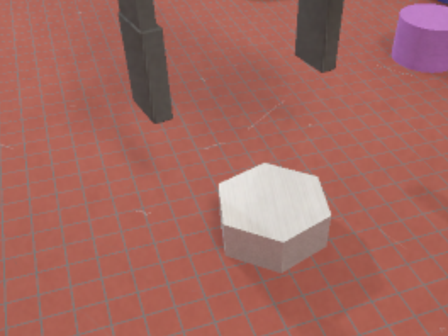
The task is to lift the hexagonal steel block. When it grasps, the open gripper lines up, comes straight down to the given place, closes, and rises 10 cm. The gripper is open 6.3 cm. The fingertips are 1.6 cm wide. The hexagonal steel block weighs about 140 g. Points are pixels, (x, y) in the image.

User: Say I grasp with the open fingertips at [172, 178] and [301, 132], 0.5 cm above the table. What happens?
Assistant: The fingers miss it, and close on air.
